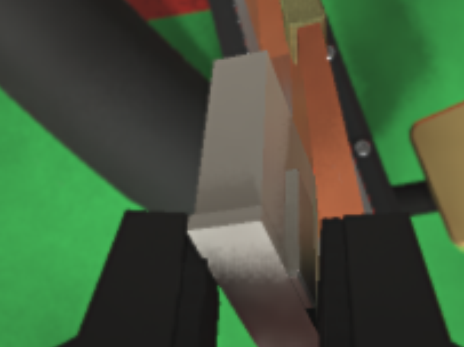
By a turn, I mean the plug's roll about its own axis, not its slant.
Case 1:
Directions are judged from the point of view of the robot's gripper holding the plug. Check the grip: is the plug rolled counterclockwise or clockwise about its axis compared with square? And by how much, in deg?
Counterclockwise, 15°
